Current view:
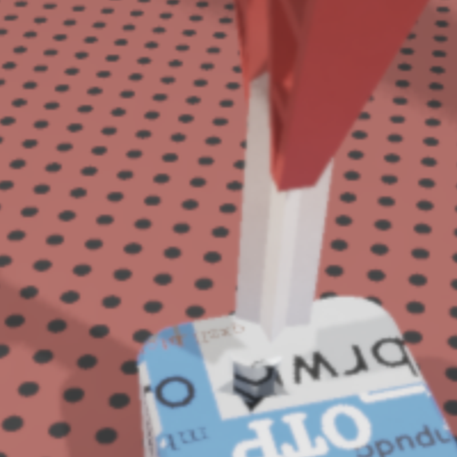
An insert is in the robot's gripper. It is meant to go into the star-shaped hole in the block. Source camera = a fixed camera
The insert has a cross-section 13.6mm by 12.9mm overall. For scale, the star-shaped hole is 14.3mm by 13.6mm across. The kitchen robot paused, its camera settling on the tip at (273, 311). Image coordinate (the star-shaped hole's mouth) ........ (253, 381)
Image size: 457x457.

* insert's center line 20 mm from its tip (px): (280, 242)
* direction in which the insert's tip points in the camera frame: [-0.05, 0.70, 0.71]
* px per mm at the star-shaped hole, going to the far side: 3.8
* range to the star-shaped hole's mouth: 23.6 cm
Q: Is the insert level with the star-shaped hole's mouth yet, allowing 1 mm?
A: no
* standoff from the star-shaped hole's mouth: 1.68 cm
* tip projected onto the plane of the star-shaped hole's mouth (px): (272, 378)
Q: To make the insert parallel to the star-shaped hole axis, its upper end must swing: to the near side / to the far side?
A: far side
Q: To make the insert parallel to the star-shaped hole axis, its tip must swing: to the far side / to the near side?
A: near side
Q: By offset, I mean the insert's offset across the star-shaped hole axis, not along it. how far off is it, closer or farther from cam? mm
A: farther, 1.0 mm
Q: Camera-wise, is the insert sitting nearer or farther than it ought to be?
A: farther
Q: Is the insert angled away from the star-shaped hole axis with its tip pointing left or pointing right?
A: left
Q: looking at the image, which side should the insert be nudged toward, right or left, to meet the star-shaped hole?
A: left
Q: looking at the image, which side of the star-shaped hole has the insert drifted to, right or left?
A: right
